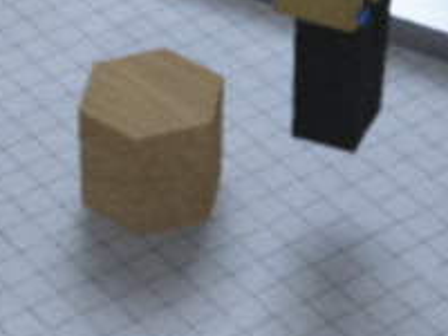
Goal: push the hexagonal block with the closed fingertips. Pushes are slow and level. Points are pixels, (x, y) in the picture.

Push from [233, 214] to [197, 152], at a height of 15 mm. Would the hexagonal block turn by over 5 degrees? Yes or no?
Yes

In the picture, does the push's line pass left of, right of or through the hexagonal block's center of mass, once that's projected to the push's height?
Right of it

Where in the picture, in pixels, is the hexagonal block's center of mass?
[151, 141]

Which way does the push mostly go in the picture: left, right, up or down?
up
